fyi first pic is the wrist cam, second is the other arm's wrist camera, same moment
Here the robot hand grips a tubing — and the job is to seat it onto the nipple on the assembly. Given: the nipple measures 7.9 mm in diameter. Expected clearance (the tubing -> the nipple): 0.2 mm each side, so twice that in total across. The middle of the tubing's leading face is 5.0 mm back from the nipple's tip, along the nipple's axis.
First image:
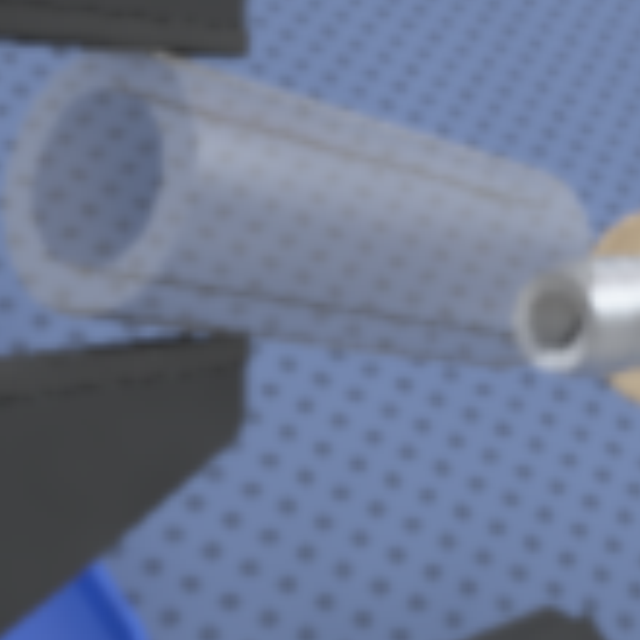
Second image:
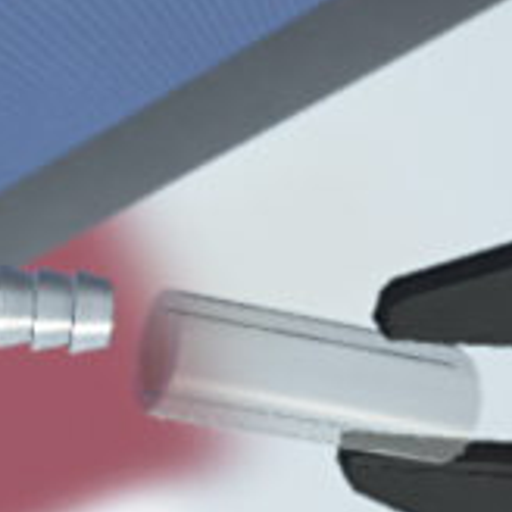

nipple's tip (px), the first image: (554, 321)
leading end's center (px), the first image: (512, 267)
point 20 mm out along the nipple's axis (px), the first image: (351, 345)
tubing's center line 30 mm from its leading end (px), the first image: (112, 181)
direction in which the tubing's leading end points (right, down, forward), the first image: [0.48, 0.18, 0.86]
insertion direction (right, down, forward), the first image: [0.44, 0.02, 0.90]
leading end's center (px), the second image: (155, 350)
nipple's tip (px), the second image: (107, 313)
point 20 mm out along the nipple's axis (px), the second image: (315, 327)
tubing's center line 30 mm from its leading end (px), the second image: (433, 401)
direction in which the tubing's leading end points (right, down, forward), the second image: [-0.97, -0.19, -0.17]
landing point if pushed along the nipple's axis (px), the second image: (102, 346)
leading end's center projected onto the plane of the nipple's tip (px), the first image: (556, 265)
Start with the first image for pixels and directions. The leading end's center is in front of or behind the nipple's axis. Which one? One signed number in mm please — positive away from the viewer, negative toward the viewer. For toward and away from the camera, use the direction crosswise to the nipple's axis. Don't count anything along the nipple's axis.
-0.5
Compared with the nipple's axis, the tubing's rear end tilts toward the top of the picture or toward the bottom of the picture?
up
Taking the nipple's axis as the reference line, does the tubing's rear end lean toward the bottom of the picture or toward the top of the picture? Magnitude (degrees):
up, 9°
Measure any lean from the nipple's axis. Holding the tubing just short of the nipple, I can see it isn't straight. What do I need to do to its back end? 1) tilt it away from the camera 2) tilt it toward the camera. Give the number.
2
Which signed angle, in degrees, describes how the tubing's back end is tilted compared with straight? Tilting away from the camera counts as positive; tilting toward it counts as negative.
+3°
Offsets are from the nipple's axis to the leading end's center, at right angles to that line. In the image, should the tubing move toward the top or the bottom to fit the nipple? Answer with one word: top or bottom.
bottom
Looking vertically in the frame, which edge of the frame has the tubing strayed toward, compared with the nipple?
The top edge
